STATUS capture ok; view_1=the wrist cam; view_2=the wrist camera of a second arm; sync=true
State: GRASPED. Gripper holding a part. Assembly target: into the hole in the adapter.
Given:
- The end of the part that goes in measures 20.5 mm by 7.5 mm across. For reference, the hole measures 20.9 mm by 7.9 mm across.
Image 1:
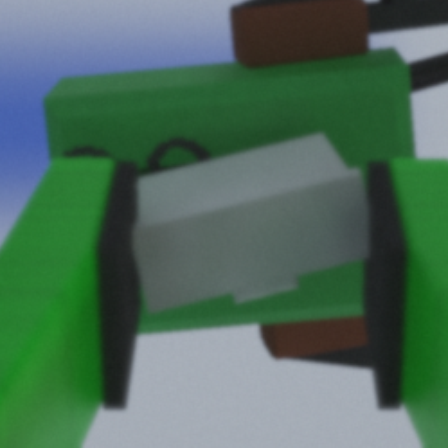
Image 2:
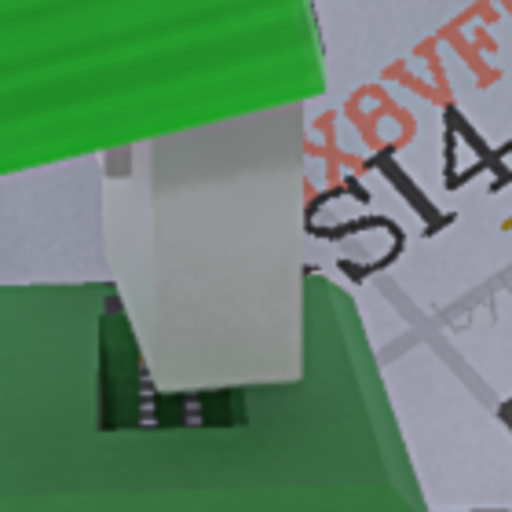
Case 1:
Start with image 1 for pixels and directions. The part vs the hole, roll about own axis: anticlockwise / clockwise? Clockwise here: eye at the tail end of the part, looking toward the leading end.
anticlockwise
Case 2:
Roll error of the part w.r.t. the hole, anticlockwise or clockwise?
anticlockwise
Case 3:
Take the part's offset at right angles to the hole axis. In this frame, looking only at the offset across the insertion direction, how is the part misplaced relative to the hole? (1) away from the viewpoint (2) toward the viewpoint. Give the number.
2
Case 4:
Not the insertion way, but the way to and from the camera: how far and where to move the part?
1.7 mm farther from the camera
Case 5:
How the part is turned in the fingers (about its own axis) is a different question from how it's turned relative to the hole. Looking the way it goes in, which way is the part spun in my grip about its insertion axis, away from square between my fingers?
Counterclockwise
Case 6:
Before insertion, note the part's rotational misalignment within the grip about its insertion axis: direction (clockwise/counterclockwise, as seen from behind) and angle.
Counterclockwise, 12.9°
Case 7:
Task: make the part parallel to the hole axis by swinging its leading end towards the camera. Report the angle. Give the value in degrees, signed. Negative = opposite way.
0.9
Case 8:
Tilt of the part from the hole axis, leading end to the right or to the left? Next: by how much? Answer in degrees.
5.1° left
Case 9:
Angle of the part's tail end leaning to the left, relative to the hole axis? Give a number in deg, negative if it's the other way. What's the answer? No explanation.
-5.1
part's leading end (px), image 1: [238, 187]
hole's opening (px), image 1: [228, 194]
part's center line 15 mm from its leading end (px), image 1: [250, 227]
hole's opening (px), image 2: [168, 366]
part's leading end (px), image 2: [195, 316]
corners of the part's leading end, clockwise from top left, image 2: [104, 257], [229, 248], [301, 383], [157, 396]
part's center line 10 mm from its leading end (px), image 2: [193, 140]
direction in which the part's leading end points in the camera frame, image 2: [0.03, 0.89, 0.46]
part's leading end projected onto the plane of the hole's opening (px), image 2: [197, 372]
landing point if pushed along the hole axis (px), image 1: [238, 180]
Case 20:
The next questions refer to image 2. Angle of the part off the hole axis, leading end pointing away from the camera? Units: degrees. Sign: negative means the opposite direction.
5.2
